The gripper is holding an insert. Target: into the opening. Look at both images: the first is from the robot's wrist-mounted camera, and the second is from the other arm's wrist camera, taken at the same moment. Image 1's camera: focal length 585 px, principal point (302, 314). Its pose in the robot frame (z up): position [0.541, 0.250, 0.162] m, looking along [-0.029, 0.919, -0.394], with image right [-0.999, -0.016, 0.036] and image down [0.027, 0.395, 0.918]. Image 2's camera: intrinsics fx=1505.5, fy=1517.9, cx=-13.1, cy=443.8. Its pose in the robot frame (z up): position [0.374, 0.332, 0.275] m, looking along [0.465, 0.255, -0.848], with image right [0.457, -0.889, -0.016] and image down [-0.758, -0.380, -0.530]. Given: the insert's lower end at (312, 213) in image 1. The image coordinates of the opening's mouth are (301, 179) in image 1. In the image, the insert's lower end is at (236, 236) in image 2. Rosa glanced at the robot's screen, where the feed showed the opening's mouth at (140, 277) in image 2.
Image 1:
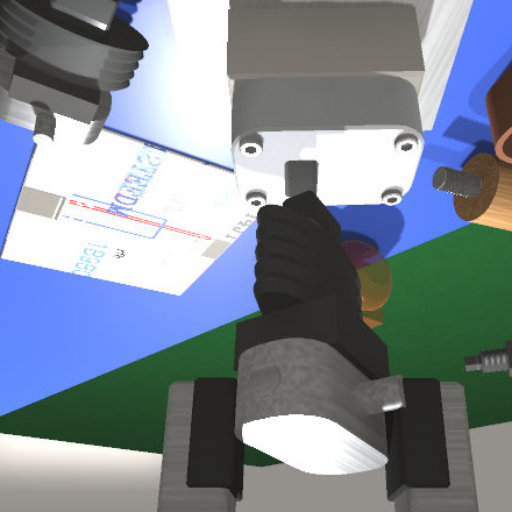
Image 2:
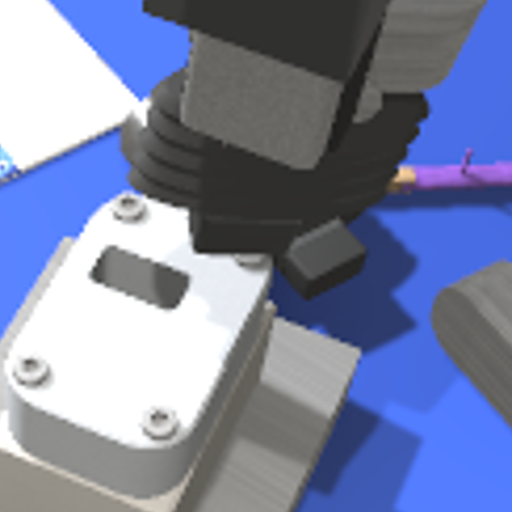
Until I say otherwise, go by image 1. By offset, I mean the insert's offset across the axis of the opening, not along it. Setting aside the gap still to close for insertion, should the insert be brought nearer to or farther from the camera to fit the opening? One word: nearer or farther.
farther
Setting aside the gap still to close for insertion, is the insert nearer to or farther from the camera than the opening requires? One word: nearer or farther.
nearer
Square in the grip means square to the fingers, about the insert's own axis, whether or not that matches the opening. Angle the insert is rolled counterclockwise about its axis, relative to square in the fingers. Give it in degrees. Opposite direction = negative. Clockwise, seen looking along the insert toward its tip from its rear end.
+30.6
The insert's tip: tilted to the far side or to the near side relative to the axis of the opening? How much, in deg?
Far side, 7.6°
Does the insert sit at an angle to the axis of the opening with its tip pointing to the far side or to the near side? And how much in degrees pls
Far side, 7.6°
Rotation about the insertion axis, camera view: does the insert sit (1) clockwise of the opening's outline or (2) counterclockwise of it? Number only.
2
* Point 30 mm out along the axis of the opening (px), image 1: (305, 273)
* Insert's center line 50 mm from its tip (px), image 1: (315, 405)
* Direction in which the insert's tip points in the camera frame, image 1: [0.00, -0.86, 0.51]
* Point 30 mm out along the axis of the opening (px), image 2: (153, 162)
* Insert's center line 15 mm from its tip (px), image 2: (261, 175)
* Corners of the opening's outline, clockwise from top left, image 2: (107, 242), (195, 276), (174, 314), (85, 279)
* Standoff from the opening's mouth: 22.2 mm
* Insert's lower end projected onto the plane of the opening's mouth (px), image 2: (221, 318)
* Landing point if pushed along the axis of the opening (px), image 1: (309, 141)
